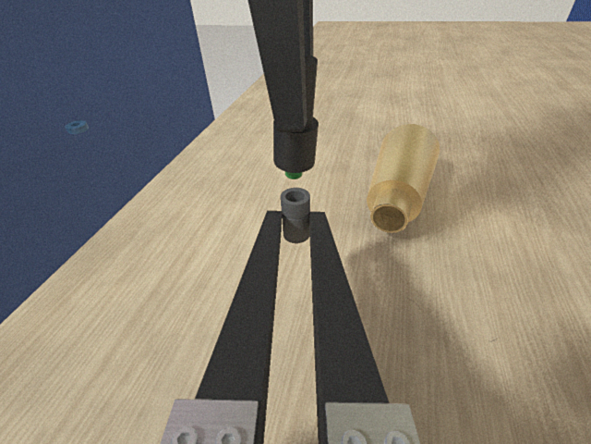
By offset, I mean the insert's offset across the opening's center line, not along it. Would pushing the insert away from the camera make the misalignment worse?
Yes
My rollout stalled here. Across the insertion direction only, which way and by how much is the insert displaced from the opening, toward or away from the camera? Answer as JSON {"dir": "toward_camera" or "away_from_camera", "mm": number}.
{"dir": "away_from_camera", "mm": 1.8}
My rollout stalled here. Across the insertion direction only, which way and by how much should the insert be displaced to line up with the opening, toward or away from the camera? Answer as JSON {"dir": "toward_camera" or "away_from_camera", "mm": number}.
{"dir": "toward_camera", "mm": 1.8}
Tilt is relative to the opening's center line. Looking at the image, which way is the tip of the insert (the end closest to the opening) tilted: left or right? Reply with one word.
left
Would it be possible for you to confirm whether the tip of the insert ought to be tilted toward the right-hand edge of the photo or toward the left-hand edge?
It ought to be tilted toward the right-hand edge.
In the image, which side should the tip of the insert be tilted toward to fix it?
Right
